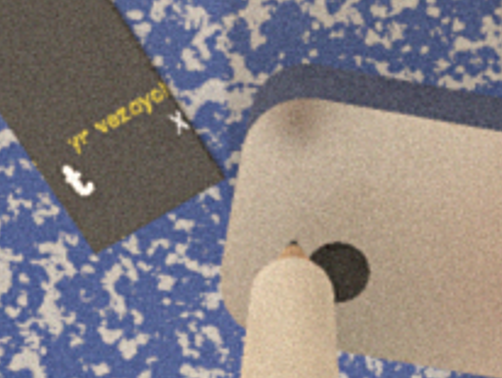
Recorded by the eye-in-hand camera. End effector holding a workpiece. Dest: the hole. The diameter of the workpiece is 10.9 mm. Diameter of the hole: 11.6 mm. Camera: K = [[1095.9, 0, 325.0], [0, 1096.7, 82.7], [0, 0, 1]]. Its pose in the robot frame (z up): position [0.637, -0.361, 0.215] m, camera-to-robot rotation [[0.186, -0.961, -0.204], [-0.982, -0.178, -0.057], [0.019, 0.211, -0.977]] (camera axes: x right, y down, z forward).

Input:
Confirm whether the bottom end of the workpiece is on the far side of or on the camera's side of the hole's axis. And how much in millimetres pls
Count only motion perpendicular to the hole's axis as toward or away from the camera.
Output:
17 mm to the camera's side
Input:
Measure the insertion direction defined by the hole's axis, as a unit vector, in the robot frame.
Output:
[0.00, 0.00, -1.00]
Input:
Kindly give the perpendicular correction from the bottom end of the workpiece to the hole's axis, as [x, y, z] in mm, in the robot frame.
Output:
[-14.8, -10.4, 0.0]
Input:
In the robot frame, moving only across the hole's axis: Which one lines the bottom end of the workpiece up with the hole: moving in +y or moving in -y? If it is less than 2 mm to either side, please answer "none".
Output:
-y
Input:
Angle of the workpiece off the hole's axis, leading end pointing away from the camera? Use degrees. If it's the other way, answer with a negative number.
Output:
0.0
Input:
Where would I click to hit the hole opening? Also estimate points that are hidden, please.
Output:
(337, 272)
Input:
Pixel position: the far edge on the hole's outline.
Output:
(338, 303)
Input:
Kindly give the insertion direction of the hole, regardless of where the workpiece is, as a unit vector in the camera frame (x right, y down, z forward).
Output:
[-0.02, -0.21, 0.98]
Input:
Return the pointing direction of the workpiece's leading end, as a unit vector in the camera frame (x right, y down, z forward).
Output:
[-0.02, -0.21, 0.98]
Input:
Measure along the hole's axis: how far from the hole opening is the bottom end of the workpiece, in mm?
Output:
29 mm
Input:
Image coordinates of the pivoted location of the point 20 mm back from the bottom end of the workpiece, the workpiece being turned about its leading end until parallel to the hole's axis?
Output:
(292, 297)
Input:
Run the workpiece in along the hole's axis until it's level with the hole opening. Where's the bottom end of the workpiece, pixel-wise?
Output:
(295, 184)
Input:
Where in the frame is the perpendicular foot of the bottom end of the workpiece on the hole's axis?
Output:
(343, 346)
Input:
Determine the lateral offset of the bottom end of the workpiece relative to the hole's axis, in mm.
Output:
18
